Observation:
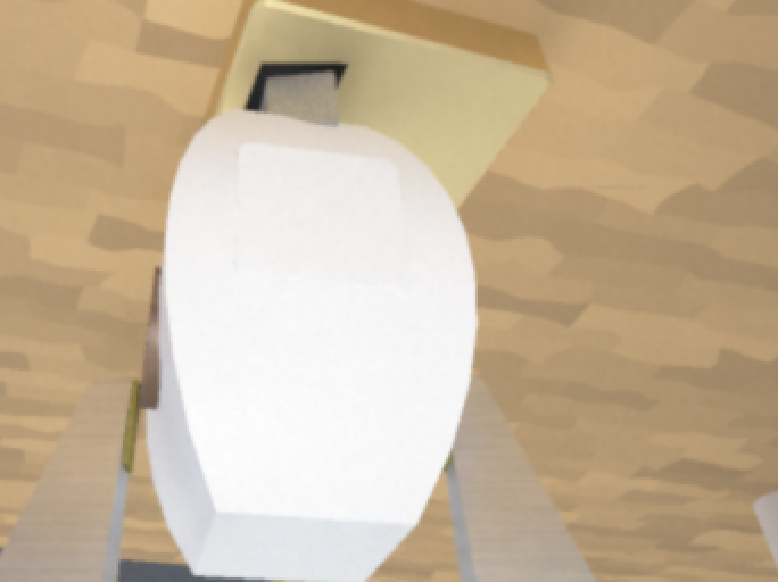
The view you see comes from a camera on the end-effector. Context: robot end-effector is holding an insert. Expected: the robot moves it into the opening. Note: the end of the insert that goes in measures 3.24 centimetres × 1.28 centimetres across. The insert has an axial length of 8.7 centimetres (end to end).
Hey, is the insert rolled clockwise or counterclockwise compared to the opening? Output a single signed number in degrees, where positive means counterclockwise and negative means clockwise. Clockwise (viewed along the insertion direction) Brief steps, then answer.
Across its leading end, its midline runs from (258, 120) to (314, 127)
Matched to the opening, that would run from (259, 117) to (313, 130)
So it's rolled about 7° counterclockwise
So: 7
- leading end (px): (286, 124)
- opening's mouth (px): (280, 121)
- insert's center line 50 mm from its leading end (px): (291, 324)
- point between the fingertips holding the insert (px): (284, 382)
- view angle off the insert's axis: 42°
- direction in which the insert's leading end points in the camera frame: [0.00, -0.74, 0.67]
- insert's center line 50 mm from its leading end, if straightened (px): (290, 325)
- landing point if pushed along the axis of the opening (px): (286, 120)
